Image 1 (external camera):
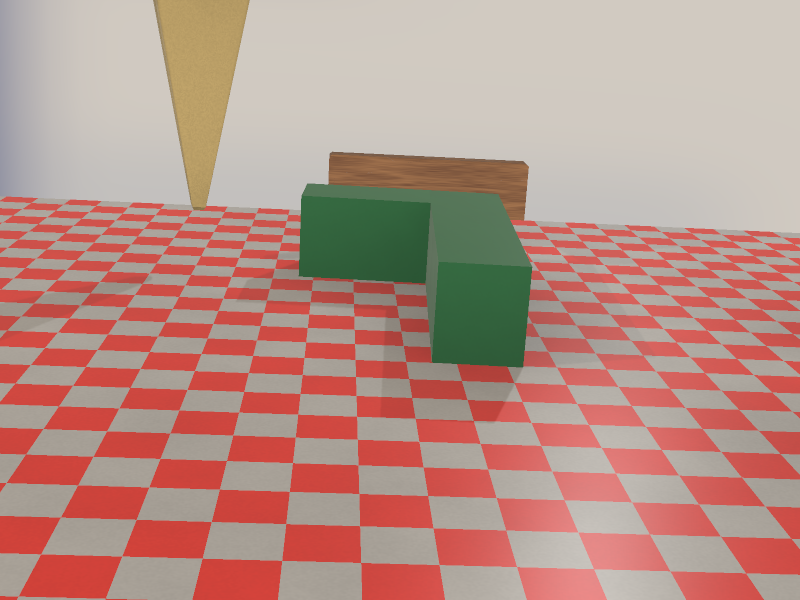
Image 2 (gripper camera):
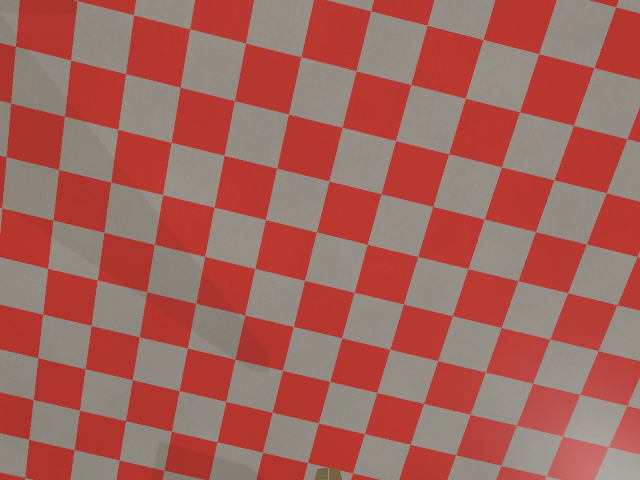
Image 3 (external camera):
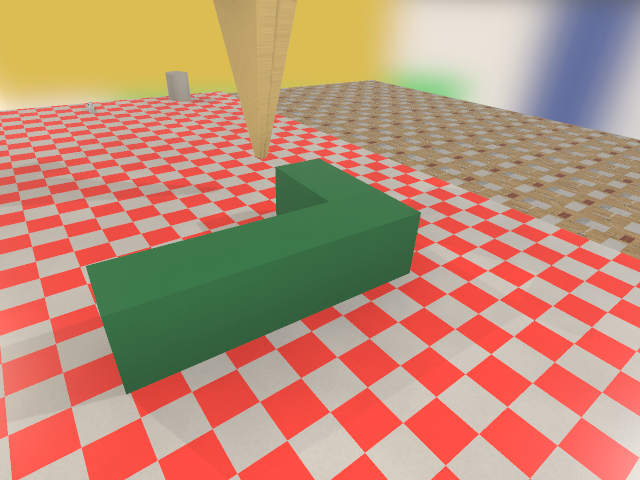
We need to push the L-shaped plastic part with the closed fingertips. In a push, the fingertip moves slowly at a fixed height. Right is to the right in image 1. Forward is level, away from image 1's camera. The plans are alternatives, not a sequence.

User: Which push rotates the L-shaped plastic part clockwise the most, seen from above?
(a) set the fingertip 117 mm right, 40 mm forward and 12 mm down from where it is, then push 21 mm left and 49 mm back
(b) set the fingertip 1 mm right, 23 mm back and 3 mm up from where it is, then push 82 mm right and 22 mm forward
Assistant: (b)

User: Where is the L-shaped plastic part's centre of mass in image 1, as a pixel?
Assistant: [437, 255]

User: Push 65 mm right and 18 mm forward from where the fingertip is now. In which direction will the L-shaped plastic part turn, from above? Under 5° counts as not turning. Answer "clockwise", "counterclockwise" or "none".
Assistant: clockwise

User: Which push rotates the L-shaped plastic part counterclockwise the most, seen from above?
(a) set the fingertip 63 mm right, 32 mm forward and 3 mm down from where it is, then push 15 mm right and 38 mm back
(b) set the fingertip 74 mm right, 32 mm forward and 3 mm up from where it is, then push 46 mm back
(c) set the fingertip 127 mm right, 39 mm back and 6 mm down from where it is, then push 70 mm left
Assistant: (b)

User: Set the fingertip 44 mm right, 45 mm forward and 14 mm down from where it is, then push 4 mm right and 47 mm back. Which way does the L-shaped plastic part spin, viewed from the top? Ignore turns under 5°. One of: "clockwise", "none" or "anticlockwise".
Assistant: anticlockwise

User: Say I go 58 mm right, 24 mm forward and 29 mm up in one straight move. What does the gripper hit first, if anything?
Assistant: Nothing

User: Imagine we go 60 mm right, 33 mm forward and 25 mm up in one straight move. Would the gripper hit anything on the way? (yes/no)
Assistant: no

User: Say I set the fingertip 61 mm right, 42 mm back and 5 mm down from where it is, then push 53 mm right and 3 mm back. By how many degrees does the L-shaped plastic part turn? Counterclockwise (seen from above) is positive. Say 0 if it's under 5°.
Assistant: 29

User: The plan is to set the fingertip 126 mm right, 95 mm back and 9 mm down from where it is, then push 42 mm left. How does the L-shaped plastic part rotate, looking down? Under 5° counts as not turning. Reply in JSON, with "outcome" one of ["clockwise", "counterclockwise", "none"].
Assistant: {"outcome": "clockwise"}

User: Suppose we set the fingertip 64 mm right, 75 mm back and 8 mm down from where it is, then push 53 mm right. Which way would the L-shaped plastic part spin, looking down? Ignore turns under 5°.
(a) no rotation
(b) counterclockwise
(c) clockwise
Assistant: b

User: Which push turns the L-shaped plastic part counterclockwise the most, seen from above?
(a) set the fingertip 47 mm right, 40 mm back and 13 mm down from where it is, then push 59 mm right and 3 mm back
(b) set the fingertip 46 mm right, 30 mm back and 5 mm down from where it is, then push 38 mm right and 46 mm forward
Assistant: (a)

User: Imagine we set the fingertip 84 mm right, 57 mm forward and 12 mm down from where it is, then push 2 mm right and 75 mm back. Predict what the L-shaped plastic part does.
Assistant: It slides along with almost no turn.

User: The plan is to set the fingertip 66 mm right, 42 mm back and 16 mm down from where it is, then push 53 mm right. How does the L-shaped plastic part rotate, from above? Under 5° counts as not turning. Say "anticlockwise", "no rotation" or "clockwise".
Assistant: anticlockwise
